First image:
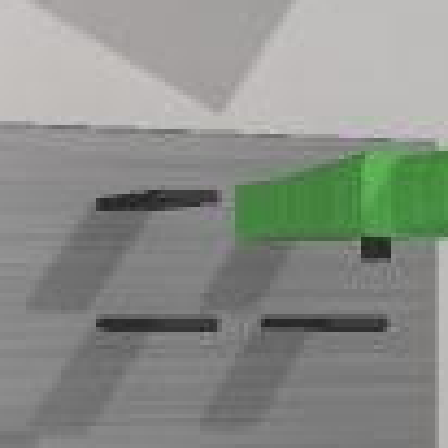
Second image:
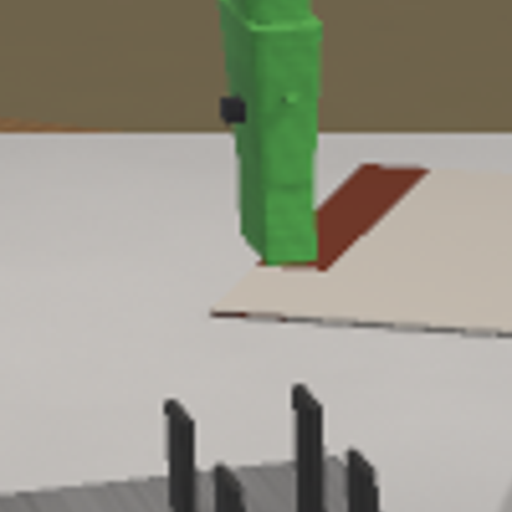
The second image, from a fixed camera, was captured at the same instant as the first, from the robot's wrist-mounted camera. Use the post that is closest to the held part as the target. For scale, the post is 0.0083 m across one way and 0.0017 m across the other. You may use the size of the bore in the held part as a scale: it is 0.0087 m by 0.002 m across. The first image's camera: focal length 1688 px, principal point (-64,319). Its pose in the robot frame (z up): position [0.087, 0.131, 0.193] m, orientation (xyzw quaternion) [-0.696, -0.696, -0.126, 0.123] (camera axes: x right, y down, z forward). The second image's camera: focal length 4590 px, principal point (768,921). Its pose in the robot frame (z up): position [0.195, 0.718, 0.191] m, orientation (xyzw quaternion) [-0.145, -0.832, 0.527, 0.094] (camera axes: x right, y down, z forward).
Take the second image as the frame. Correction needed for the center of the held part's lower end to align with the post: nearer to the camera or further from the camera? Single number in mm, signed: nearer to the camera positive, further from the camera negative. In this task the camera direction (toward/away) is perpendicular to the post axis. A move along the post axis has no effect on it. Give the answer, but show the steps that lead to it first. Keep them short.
The second image: leading end at (278,248), post at (307,394)
The first image: leading end at (285,213), post at (189,196)
Let g be the gap along the axis, d the offset away from the second image's camera, and s the offset to the right in the second image
s ≈ -2.5 mm
In the second image it looks 16.4 mm out along the axis: 0.95 g + 0.32 d = 16.4
In the first image it looks 9.7 mm out along the axis: 0.49 g - 0.81 d + 0.33 s = 9.7
Solving: g = 18.0 mm, d = -2.1 mm
Answer: -2.1
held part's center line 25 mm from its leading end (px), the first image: (431,197)
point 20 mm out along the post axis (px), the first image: (282,183)
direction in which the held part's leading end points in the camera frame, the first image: [-0.35, 0.00, 0.94]
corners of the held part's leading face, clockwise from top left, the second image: (239,235), (290,231), (318,262), (266,267)
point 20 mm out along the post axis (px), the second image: (300,225)
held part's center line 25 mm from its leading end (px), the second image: (269,30)
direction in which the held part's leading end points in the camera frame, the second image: [-0.01, 0.90, 0.43]
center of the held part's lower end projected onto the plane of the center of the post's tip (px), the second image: (285,401)
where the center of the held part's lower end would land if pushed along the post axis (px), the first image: (201,221)
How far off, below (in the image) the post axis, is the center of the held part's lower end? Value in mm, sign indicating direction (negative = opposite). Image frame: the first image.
3.2
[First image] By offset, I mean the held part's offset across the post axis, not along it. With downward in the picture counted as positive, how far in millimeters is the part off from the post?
+3.2 mm
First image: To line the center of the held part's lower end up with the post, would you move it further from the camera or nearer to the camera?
nearer
